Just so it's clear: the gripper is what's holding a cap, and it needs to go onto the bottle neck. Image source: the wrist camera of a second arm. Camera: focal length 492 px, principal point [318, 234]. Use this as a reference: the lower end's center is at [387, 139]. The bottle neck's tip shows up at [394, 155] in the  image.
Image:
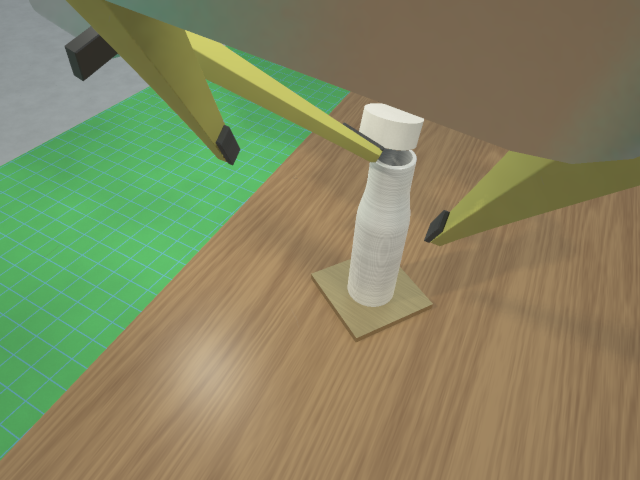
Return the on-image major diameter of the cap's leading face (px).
59 px
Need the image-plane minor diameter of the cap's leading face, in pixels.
18 px
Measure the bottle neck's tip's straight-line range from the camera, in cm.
24.4 cm
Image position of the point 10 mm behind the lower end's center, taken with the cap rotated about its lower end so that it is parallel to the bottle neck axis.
[390, 120]
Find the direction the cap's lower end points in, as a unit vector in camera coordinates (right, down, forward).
[-0.17, 0.85, 0.49]
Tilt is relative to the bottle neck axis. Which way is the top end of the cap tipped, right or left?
It's tipped right.
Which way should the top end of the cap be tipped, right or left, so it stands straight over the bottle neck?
It should be tipped left.
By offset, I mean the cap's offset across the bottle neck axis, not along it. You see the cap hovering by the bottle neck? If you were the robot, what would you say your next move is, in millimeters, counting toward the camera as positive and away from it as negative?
-2.4 mm
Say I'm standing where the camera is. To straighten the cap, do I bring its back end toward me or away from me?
Toward
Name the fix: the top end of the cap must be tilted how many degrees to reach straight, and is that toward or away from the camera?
14 degrees toward the camera
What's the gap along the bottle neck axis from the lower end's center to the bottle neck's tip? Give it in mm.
9.7 mm
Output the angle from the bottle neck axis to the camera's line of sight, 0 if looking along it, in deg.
57 degrees
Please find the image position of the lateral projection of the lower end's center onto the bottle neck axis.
[397, 138]
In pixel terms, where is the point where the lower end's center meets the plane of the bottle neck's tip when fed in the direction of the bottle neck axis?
[384, 156]
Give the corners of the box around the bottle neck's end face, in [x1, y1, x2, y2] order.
[372, 143, 415, 168]
